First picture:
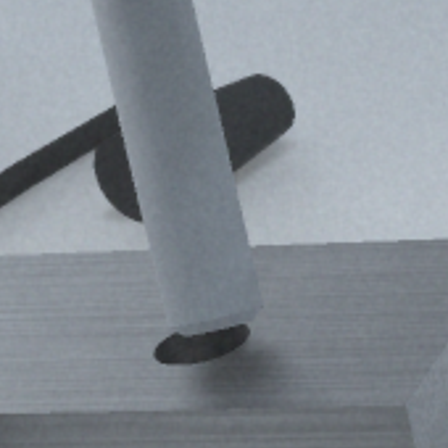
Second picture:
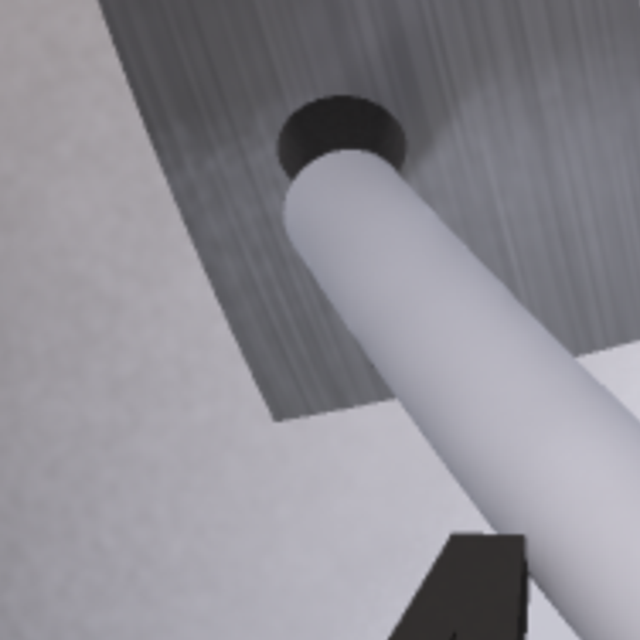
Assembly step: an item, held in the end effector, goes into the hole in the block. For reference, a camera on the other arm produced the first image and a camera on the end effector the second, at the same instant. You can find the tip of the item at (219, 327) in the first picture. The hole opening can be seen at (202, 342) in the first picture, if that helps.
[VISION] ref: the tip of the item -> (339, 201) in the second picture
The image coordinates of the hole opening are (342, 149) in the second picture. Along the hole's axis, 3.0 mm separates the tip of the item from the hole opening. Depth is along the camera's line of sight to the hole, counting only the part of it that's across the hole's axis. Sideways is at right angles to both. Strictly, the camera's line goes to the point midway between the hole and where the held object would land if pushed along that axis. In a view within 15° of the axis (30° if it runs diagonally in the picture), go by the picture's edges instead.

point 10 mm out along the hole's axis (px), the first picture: (183, 276)
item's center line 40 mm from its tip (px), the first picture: (150, 35)
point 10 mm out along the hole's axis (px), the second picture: (347, 213)
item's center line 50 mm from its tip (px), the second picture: (586, 497)
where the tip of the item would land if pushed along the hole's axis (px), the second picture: (338, 183)
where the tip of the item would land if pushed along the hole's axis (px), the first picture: (224, 346)

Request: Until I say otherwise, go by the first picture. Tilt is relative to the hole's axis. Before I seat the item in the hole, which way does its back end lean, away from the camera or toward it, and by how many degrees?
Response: Away from the camera, by 20 degrees.

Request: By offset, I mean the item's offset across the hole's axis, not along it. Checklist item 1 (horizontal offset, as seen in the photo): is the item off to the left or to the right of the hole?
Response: Right

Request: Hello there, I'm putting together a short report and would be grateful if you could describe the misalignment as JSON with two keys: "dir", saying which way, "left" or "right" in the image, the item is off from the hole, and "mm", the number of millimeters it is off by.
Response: {"dir": "right", "mm": 2.6}

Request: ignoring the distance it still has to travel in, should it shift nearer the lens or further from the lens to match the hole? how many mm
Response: further from the lens, 3.3 mm

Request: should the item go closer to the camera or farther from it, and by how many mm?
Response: farther from the camera, 3.3 mm

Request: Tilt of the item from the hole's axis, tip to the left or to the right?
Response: left

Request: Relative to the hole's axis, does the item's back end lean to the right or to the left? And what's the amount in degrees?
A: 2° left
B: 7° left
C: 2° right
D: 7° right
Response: C
